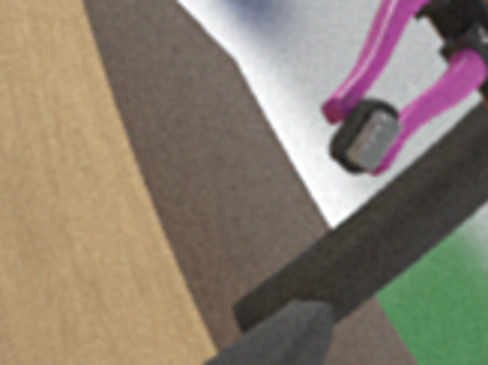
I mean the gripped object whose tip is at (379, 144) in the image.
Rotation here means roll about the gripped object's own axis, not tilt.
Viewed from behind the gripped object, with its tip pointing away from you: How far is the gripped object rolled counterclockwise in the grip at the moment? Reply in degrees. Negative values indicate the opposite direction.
-18
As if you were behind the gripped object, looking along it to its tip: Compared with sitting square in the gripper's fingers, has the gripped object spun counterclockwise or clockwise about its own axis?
Clockwise
